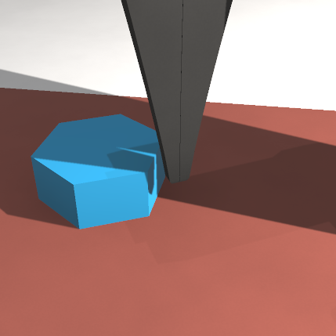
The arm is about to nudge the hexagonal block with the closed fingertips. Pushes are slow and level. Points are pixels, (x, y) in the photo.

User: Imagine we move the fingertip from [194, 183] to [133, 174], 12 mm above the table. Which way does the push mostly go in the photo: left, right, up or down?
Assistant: left

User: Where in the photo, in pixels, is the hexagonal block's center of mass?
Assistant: [101, 167]

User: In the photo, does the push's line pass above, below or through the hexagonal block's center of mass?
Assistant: Through it

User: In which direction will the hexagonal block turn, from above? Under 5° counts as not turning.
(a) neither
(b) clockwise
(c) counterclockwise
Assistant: a
